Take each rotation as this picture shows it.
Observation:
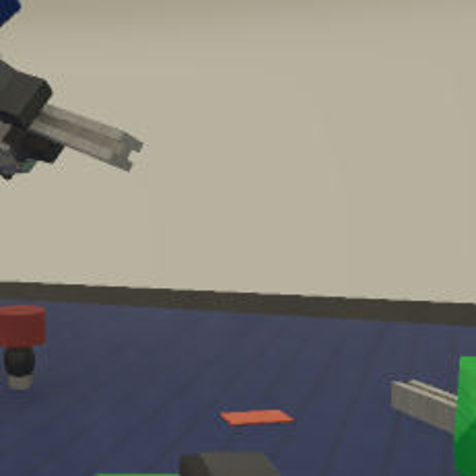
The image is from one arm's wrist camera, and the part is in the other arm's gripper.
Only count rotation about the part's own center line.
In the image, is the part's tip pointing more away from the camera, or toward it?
Toward
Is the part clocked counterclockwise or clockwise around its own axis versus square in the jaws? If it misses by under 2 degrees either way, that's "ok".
Counterclockwise
